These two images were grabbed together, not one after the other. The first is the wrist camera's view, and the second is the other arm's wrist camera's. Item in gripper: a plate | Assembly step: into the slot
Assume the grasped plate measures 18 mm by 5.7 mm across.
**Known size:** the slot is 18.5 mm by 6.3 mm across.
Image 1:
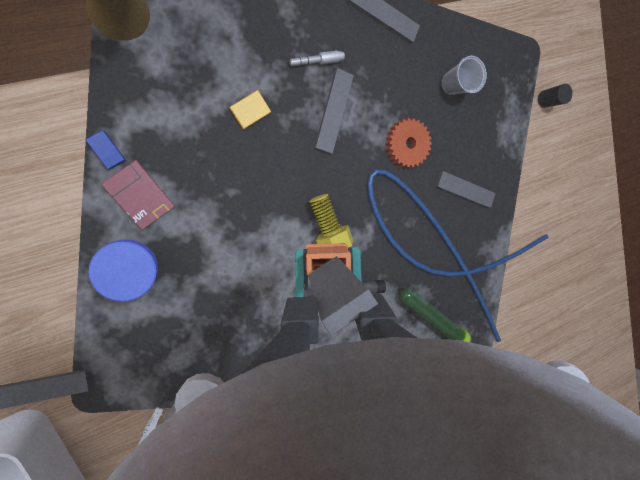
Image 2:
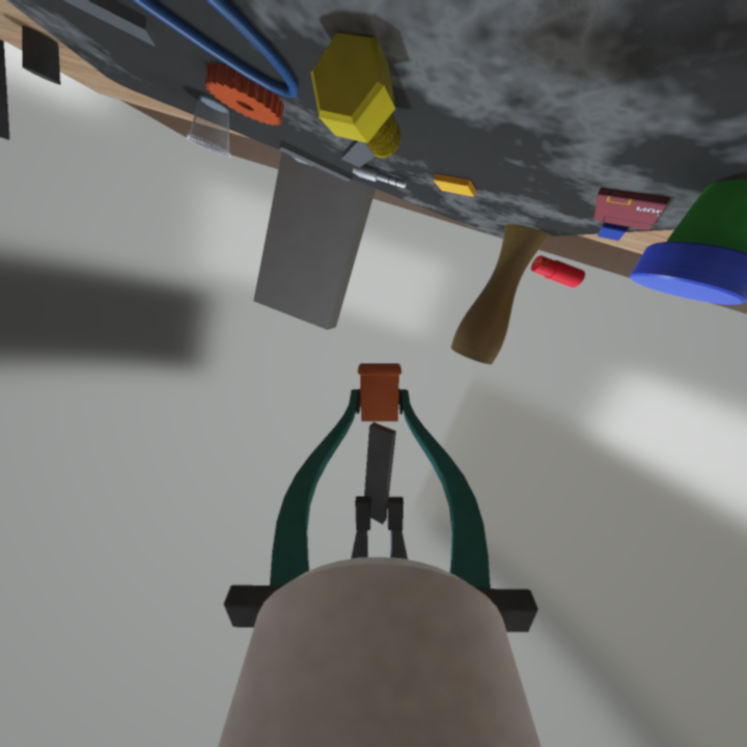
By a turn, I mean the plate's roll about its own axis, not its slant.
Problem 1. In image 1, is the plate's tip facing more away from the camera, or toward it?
Away
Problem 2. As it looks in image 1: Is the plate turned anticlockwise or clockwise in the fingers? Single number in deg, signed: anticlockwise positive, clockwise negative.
31
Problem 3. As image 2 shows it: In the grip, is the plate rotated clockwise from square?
Yes
